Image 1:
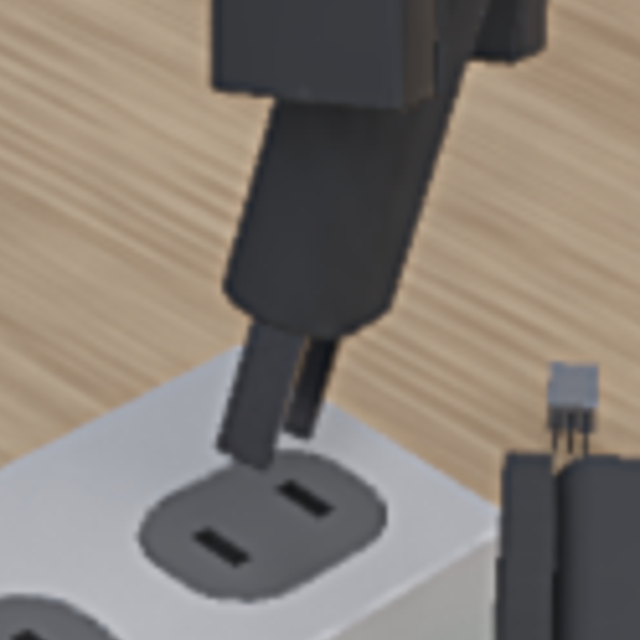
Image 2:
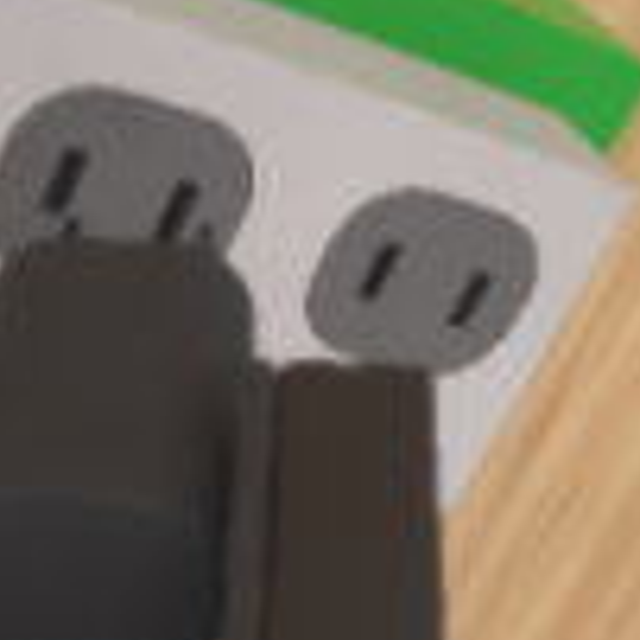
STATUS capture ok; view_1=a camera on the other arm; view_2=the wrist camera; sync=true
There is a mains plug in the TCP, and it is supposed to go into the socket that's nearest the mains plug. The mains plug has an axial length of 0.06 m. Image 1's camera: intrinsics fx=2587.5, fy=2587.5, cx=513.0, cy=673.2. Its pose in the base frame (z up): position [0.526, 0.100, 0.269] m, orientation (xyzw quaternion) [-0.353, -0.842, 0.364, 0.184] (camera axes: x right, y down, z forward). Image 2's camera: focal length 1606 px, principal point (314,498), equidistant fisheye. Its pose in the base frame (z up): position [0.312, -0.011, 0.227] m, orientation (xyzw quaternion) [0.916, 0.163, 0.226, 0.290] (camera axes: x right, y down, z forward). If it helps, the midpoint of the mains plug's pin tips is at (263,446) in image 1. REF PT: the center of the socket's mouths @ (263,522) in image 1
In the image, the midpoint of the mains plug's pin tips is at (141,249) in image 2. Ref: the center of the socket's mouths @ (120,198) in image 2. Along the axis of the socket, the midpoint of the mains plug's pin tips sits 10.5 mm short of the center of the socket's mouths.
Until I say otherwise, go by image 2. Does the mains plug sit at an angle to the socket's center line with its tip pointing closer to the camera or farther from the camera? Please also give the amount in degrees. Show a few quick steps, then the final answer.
Tip at (141,249)
50 mm back along its center line: (64,512)
If it were straight, that would be at (305,587)
The difference has a component of 140.8 px closer to the camera
At about 10.51 px/mm, that's 140.8 / 10.51 = 13.4 mm
Its back end leans asin(13.4 / 50) = 16° that way, so its tip points farther from the camera
=> 16° farther
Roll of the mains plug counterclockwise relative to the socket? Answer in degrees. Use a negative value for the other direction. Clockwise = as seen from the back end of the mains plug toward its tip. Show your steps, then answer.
Across its tip, its midline runs from (68,246) to (215,252)
Matched to the socket, that would run from (74,219) to (208,278)
So it's rolled about 23° counterclockwise
=> +23
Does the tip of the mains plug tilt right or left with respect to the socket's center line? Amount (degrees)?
15° right
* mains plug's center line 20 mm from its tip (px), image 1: (313,278)
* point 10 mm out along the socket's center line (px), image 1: (262,451)
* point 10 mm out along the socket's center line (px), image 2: (143,245)
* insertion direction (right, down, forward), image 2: [-0.32, -0.60, 0.73]
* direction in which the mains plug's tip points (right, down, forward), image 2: [0.01, -0.50, 0.87]
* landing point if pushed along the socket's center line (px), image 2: (117,198)
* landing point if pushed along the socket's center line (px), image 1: (264,521)
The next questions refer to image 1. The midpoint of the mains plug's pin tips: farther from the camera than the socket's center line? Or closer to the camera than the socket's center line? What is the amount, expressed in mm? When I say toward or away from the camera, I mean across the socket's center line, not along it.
0.3 mm farther
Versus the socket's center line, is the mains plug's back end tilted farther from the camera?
yes
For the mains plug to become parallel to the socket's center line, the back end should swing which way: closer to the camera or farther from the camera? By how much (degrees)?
15° closer
